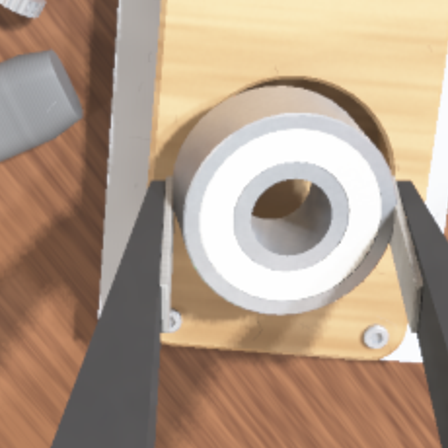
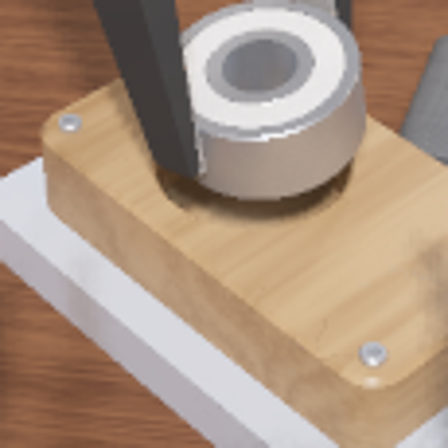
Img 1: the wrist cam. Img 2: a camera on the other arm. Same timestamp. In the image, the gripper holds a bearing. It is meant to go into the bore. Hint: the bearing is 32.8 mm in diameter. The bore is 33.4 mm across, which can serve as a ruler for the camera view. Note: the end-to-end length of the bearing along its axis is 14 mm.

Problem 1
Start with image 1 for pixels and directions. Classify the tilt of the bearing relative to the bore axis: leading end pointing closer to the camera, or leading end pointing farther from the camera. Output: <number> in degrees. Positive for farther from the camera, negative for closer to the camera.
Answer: -4
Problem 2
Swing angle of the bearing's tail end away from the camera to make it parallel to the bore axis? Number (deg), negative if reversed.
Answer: -4
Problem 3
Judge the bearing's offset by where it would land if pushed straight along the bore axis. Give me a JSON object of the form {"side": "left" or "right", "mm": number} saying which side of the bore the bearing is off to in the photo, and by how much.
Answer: {"side": "left", "mm": 2.9}
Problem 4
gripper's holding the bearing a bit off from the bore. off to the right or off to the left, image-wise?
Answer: to the left
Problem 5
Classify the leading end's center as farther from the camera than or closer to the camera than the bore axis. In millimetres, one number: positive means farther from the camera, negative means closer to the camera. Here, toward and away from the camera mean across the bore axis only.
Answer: -1.4
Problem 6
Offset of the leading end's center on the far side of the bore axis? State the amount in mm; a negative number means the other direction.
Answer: -1.4
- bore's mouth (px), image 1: (290, 177)
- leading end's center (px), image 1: (272, 183)
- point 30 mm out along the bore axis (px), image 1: (304, 247)
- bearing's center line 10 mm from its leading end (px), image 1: (286, 207)
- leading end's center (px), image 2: (269, 126)
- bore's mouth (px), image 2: (252, 158)
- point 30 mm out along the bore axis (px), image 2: (254, 13)
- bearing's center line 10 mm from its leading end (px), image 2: (262, 83)
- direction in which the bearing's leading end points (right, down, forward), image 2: [0.16, 0.75, 0.64]
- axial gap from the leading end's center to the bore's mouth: 5.5 mm
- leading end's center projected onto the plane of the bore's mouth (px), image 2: (268, 151)
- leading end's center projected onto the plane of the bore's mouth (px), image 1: (271, 172)
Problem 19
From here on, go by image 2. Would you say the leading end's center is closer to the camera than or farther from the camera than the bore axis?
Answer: farther
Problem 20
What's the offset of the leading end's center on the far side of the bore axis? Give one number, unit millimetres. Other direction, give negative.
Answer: +1.8
